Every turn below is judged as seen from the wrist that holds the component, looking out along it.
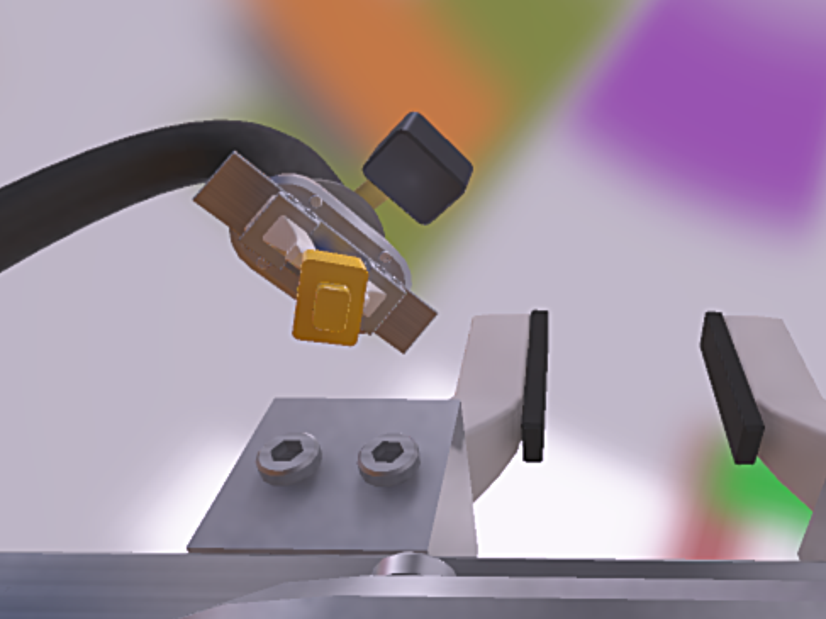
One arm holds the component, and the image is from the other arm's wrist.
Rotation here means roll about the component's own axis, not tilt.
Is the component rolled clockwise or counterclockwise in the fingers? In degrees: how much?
Clockwise, 30 degrees
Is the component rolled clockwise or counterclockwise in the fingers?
Clockwise
